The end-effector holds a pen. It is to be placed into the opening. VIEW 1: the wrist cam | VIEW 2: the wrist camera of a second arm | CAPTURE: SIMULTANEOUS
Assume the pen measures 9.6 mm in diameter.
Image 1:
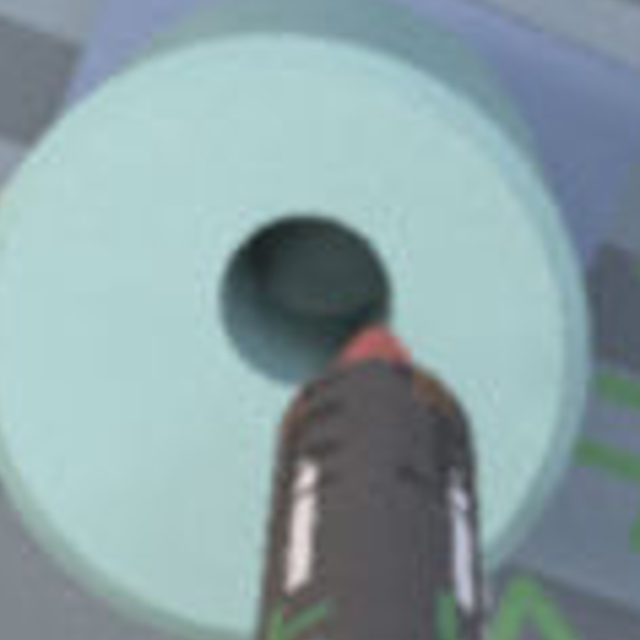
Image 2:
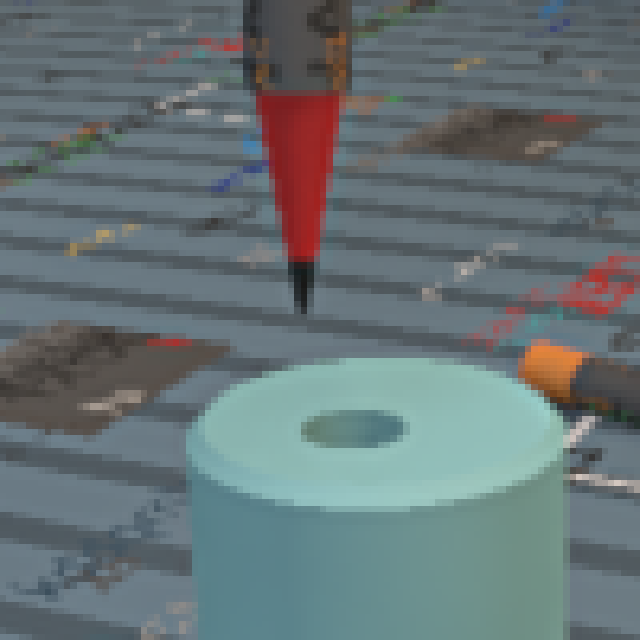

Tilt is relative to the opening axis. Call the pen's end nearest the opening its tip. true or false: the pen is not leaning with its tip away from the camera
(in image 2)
true
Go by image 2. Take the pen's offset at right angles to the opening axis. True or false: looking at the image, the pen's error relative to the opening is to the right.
False
